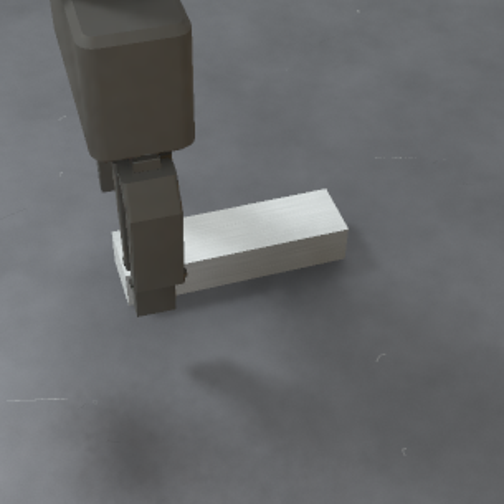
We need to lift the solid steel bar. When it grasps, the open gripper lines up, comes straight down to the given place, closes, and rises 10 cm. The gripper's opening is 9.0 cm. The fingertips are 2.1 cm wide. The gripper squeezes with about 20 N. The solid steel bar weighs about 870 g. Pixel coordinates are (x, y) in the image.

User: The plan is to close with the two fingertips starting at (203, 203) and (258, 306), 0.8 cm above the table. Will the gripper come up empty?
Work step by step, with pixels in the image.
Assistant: Way in: clear.
The fingers overlap it by 1.6 cm from their tips.
Width at the pads: 3.7 cm
Once gripped, the pads press on it head-on.
Weight: about 870 g
Center of mass: (230, 245), 0.1 cm horizontally from the middle of where it's gripped
The pads can hold that.
Answer: No.
